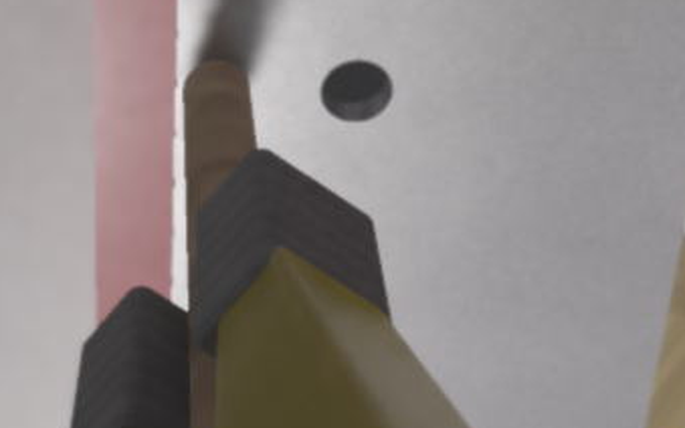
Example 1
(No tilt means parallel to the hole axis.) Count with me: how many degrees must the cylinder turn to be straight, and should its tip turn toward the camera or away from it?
2 degrees, toward the camera.
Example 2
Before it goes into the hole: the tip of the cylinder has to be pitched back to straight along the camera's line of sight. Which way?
Toward the lens
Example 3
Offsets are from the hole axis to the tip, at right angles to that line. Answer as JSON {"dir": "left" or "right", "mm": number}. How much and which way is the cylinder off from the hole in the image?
{"dir": "left", "mm": 15.0}
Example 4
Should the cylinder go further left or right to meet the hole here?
right
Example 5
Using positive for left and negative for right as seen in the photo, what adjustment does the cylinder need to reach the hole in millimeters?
-15.0 mm
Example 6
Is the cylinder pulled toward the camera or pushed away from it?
pulled
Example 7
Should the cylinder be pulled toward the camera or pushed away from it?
pushed
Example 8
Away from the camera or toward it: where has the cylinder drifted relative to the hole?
Toward it
